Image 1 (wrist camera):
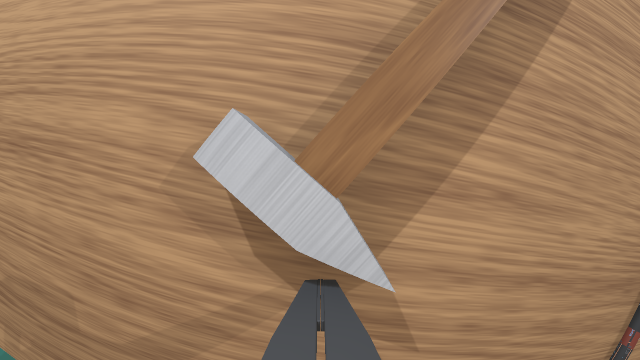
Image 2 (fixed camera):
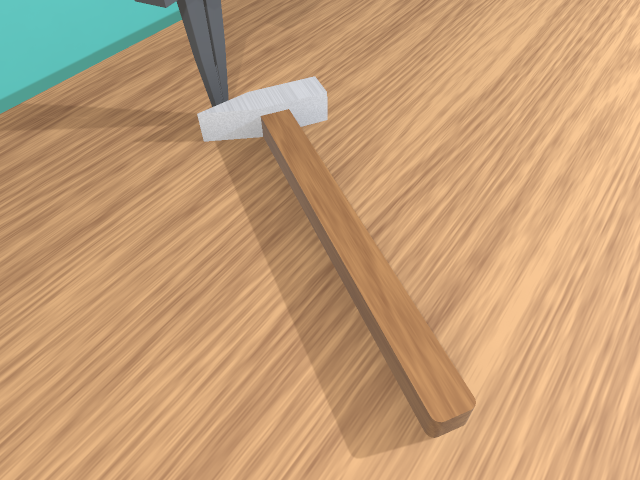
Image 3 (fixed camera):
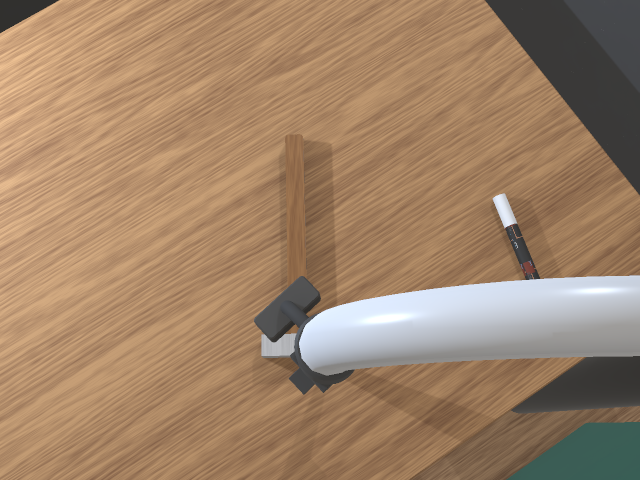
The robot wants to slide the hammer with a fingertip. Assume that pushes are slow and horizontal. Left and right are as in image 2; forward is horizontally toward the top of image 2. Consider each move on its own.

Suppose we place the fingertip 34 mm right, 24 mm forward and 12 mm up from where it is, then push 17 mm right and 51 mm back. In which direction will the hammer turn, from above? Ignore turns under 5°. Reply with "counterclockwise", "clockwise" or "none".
none

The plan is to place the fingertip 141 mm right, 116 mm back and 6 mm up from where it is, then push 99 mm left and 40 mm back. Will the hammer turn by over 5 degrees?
Yes

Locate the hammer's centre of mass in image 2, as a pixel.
(282, 124)

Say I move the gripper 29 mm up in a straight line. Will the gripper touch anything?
No.

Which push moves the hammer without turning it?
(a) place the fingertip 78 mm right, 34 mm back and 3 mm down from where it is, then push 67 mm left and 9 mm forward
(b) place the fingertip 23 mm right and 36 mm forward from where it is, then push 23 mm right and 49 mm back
(b)

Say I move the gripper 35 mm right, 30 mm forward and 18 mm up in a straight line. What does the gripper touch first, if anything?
Nothing
